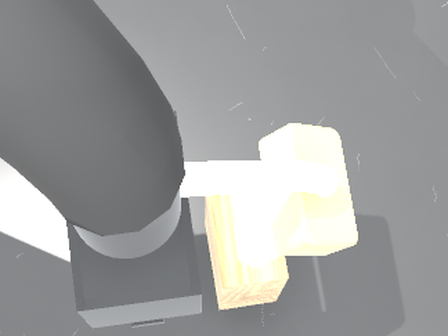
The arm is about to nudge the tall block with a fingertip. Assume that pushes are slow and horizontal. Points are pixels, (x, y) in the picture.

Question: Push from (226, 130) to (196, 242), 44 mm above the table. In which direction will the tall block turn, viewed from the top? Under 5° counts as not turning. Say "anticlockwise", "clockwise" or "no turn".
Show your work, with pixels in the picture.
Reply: In the picture, it goes mostly down.
The center of mass is at (243, 247).
The push's line passes left of the center of mass.
Pushing down, left of the center of mass, turns it counterclockwise.
Answer: anticlockwise
